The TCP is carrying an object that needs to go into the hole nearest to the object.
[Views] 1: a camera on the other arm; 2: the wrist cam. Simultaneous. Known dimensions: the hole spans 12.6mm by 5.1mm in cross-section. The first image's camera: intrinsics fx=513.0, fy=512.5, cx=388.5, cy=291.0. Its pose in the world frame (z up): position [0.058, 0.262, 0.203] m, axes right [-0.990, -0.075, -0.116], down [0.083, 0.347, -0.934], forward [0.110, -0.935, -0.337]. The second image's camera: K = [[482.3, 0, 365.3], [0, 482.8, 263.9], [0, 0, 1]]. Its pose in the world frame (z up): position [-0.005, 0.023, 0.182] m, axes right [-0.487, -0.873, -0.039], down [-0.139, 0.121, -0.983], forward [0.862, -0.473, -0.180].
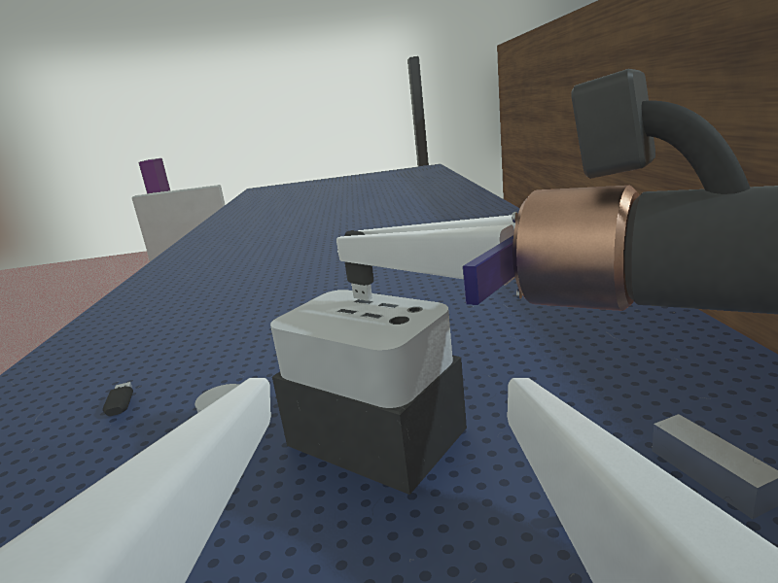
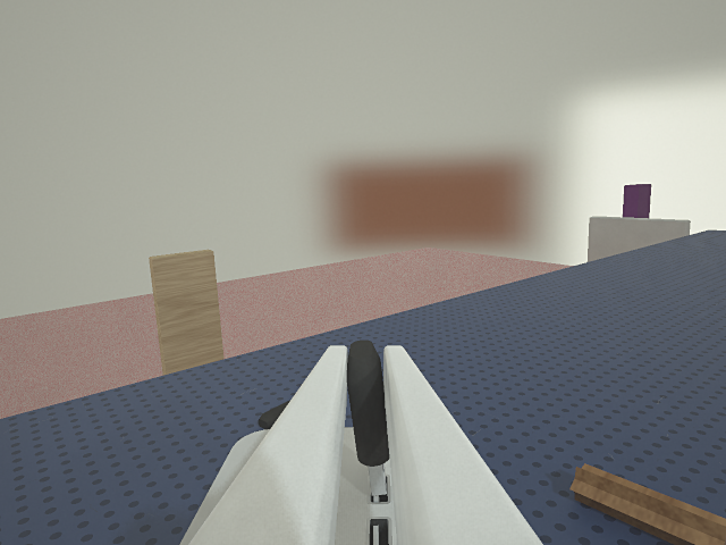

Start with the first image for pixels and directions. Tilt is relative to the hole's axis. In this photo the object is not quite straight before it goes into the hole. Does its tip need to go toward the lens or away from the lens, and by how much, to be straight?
Toward the lens, 6.3°
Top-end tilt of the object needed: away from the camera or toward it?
The top end needs tilting 6.3° away from the camera.
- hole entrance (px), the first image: (363, 301)
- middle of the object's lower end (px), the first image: (362, 298)
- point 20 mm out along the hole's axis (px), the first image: (359, 272)
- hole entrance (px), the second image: (379, 488)
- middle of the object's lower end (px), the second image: (378, 481)
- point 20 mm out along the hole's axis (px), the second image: (376, 428)
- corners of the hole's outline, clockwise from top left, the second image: (371, 476), (387, 475), (387, 502), (370, 502)
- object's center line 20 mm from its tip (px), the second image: (371, 424)
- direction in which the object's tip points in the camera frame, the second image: [0.12, 0.96, 0.25]
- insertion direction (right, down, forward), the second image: [0.04, 0.98, 0.18]
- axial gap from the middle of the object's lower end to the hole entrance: 2.5 mm
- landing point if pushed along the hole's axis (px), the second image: (378, 489)
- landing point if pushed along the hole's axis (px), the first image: (363, 301)
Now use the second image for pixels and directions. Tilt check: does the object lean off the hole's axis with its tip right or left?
right
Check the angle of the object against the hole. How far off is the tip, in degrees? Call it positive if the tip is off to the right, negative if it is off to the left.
+4.5°
